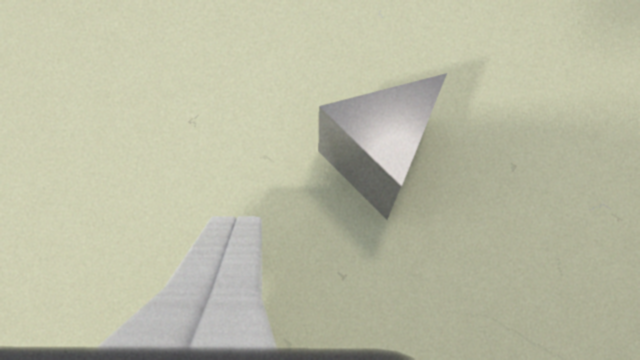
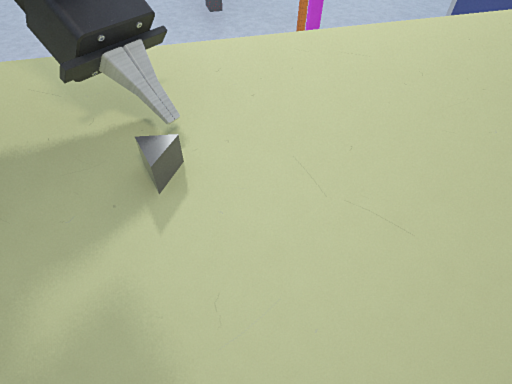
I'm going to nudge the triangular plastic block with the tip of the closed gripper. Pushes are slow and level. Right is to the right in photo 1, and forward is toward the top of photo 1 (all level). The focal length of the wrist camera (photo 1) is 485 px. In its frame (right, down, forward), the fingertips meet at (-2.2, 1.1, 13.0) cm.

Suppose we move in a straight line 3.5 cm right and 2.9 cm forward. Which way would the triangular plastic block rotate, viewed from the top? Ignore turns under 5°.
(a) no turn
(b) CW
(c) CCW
b

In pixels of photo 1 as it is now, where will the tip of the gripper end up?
(362, 128)
